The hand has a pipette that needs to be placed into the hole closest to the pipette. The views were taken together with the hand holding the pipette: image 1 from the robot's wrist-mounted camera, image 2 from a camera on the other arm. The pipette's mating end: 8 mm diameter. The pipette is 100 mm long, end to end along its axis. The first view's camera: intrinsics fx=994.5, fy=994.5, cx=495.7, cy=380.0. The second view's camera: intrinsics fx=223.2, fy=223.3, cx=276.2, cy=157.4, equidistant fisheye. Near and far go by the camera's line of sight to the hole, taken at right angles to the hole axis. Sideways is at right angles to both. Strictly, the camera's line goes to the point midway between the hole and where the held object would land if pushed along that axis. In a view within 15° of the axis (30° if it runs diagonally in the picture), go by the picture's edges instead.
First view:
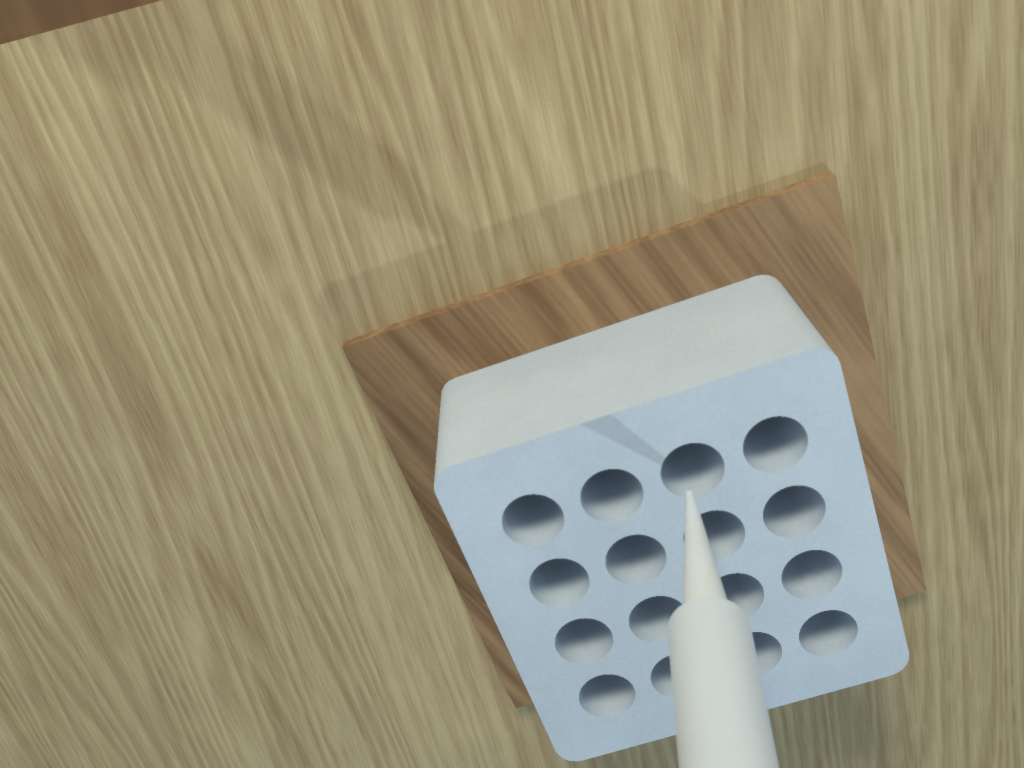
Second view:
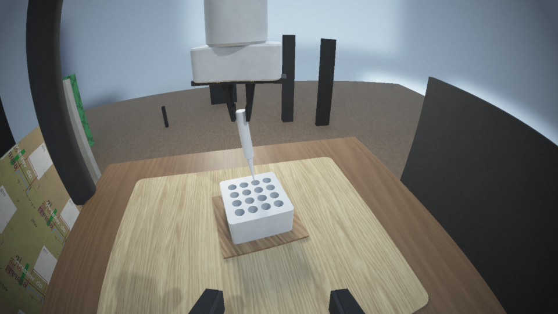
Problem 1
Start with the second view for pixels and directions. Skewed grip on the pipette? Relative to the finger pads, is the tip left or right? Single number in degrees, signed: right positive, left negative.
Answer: 6.2

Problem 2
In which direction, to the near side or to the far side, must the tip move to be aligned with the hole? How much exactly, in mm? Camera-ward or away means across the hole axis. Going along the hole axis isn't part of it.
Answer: Far side, 1 mm

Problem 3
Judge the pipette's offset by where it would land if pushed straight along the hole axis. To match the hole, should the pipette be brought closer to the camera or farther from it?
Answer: Farther
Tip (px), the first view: (689, 494)
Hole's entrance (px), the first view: (692, 470)
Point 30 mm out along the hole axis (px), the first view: (726, 563)
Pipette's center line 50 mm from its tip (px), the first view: (716, 681)
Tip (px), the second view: (253, 179)
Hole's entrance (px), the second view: (255, 182)
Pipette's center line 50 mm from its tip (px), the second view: (247, 148)
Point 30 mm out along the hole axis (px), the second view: (254, 164)
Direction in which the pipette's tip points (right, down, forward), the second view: [0.10, 0.84, 0.53]
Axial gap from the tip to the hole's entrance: 6 mm
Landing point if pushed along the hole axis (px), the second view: (254, 183)
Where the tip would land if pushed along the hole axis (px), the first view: (683, 477)

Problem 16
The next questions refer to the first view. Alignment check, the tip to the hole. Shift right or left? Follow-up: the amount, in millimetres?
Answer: Right, 2 mm

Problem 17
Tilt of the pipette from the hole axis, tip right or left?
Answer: Right

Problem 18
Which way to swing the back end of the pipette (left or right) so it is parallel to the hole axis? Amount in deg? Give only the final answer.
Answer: Right, 5.9°
